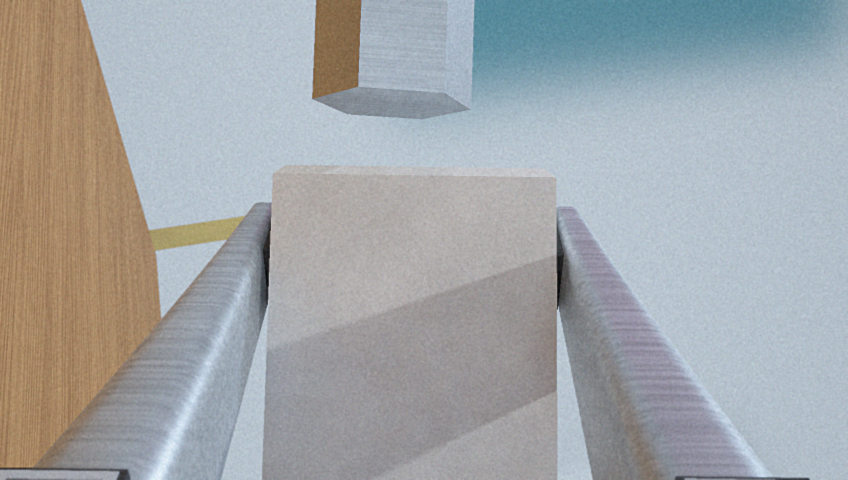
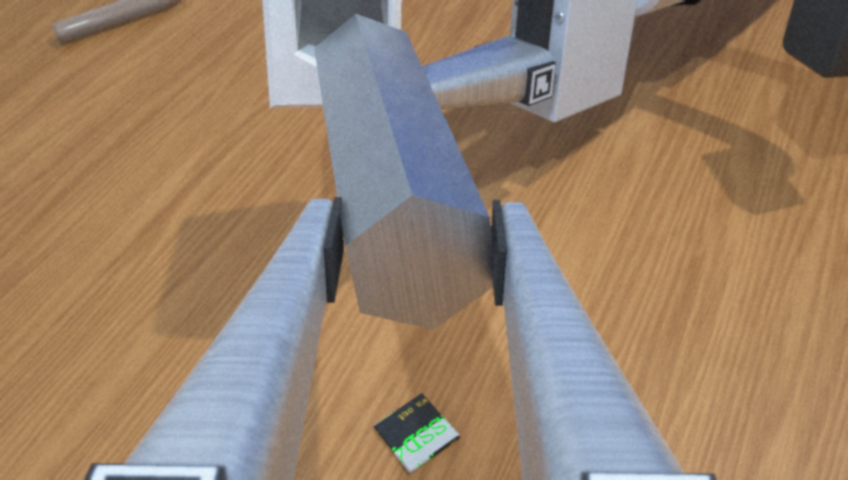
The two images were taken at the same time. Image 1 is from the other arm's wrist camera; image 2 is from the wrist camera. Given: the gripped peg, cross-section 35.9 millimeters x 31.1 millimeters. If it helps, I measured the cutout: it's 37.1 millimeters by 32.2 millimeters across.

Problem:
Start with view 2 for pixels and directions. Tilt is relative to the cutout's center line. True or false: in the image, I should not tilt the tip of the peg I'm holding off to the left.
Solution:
True
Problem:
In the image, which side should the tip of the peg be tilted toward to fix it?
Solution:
Right
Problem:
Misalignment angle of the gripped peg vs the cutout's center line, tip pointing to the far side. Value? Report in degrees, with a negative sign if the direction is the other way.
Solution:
+1
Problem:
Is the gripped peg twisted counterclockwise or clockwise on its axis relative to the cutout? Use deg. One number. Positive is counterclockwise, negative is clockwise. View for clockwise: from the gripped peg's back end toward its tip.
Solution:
+9
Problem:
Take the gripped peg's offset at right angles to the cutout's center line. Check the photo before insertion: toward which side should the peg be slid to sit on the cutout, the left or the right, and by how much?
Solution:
The left, 7.0 mm
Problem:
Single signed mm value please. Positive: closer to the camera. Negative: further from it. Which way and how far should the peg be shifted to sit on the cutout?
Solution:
7.7
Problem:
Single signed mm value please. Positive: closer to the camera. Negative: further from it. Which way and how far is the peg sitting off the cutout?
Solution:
-7.7
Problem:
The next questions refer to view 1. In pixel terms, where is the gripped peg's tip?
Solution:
[392, 104]
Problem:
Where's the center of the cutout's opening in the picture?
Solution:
[424, 182]
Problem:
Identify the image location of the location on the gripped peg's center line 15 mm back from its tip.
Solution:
[395, 38]
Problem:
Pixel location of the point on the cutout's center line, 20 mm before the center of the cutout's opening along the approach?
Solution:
[426, 98]
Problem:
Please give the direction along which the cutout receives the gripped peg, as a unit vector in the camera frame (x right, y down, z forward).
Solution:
[-0.01, 0.99, -0.12]
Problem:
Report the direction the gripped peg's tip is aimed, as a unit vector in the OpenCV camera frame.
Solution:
[-0.03, 1.00, -0.04]
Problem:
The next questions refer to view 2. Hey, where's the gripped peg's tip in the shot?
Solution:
[364, 65]
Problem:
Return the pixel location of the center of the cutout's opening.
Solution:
[342, 27]
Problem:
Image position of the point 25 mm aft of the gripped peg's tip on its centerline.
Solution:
[372, 93]
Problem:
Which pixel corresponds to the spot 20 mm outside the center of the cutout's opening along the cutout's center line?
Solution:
[342, 48]
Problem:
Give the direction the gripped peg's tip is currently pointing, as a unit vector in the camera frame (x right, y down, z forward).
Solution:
[-0.17, -0.53, 0.83]
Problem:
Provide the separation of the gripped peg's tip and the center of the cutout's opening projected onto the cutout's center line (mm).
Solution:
16.4
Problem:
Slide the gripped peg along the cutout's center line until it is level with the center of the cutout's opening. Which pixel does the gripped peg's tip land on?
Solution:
[363, 48]
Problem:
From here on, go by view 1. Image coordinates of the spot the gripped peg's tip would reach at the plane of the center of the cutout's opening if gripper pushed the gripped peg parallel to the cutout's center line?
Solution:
[391, 176]
